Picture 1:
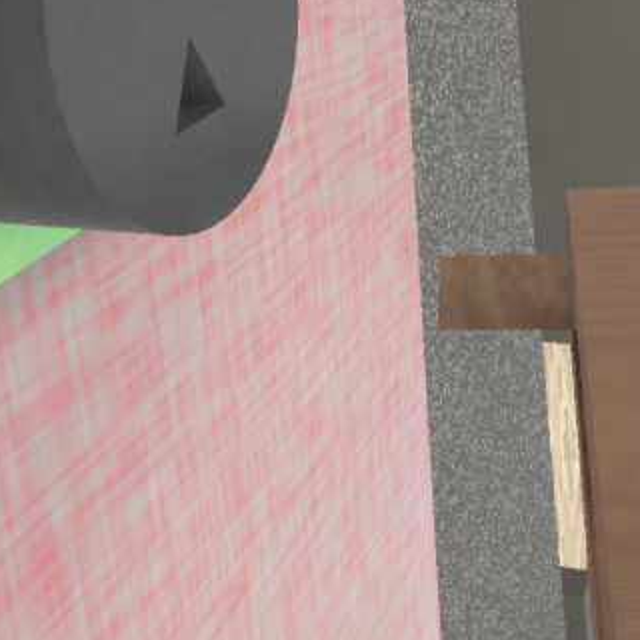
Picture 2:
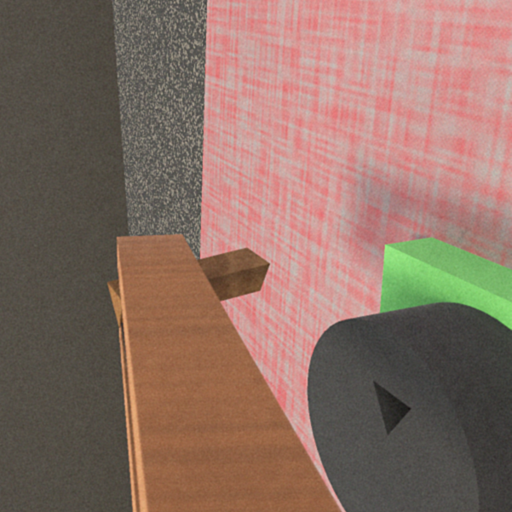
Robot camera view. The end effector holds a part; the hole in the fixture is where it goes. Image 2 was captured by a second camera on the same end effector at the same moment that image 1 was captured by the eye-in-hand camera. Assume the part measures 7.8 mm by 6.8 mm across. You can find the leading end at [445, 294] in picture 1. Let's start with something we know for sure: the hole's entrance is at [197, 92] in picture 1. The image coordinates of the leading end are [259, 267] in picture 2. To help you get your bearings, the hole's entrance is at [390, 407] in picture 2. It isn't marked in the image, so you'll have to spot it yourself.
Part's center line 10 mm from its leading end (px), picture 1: [535, 293]
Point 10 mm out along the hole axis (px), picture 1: [291, 95]
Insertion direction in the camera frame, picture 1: [-0.96, -0.04, 0.26]
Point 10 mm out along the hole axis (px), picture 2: [340, 419]
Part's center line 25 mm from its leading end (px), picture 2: [121, 302]
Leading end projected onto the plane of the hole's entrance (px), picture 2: [359, 251]
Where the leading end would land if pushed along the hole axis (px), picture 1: [276, 280]

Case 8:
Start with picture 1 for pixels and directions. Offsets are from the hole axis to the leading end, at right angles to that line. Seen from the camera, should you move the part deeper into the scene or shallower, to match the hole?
Shallower

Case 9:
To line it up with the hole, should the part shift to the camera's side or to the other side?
the camera's side

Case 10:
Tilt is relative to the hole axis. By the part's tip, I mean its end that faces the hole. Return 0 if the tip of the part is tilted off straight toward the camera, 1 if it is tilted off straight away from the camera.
1

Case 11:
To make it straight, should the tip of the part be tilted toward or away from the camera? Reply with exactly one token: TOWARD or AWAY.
TOWARD

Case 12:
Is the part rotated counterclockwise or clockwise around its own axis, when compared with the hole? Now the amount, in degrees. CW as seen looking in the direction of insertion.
Clockwise, 1°

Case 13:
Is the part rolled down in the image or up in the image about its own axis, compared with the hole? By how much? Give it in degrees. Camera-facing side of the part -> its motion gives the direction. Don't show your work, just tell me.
Up, 1°

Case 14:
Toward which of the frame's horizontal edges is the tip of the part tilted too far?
Toward the bottom edge

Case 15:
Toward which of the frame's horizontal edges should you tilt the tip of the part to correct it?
Toward the top edge

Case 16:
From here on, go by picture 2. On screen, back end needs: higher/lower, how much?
Higher, 5°

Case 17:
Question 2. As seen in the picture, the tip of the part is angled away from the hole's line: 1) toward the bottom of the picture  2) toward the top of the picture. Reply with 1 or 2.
2

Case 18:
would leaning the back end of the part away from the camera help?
no
